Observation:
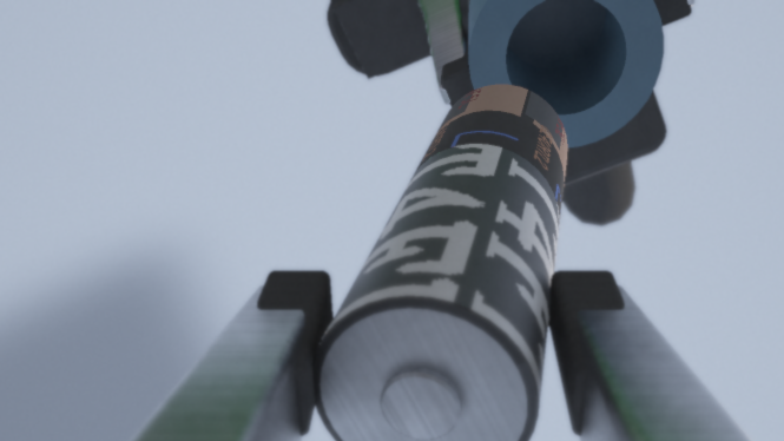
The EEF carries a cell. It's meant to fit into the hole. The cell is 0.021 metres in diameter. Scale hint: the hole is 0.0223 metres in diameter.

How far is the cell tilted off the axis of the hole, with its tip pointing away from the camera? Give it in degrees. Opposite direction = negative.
6
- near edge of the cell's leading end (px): (489, 84)
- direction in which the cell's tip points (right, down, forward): [0.16, -0.48, 0.86]
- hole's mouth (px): (565, 57)
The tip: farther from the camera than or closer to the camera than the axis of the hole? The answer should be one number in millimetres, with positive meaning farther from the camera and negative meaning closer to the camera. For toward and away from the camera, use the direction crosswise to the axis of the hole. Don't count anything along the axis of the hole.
2.9
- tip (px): (502, 148)
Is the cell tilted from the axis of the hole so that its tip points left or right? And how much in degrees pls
right, 7°
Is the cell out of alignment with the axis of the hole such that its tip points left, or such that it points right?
right
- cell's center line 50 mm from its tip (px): (455, 294)
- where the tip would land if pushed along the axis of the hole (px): (497, 88)
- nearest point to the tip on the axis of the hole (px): (583, 113)
